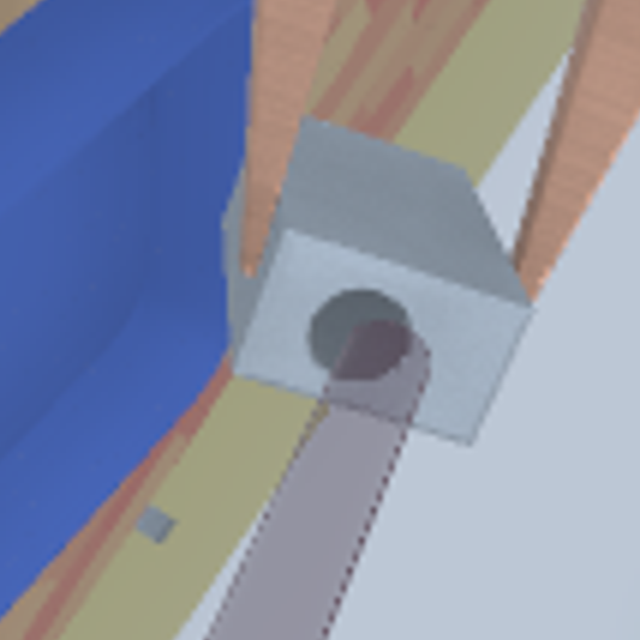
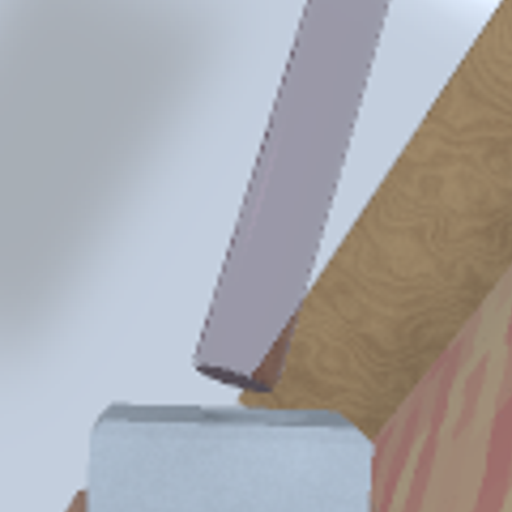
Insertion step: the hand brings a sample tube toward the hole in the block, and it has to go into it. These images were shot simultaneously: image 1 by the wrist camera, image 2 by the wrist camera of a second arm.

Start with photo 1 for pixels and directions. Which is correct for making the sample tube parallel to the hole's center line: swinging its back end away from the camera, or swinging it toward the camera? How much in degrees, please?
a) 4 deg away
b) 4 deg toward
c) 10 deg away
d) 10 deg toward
b
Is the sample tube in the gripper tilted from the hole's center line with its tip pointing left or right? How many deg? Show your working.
Tip at (389, 354)
50 mm back along its center line: (288, 590)
If it were straight, that would be at (439, 551)
The difference has a component of 157.8 px left
At about 8.66 px/mm, that's 157.8 / 8.66 = 18.2 mm
Its back end leans asin(18.2 / 50) = 21° that way, so its tip points right
Final answer: right, 21 deg
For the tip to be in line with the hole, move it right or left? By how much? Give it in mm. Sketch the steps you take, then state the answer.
Tip at (389, 354), hole at (359, 338)
Gap along the axis ≈ 5.4 mm
Pushed straight in, it lands at (385, 338)
Its miss has a component of 24.6 px right
Scale that way ≈ 6.93 px/mm
Offset = 24.6 / 6.93 = 3.5 mm
Final answer: left, 3.5 mm
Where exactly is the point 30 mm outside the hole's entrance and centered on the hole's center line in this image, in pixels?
(383, 440)
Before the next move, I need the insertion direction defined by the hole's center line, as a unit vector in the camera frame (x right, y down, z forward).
[0.03, -0.61, 0.79]
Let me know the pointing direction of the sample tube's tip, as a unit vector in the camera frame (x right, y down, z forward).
[0.36, -0.69, 0.63]
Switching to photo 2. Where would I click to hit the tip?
(233, 379)
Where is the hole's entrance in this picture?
(255, 416)
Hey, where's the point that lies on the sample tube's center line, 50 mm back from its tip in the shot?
(325, 78)
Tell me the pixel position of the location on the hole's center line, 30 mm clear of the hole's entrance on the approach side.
(262, 209)
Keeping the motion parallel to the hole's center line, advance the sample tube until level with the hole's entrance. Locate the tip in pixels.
(231, 416)
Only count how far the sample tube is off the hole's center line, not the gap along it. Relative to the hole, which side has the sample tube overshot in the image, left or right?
Left
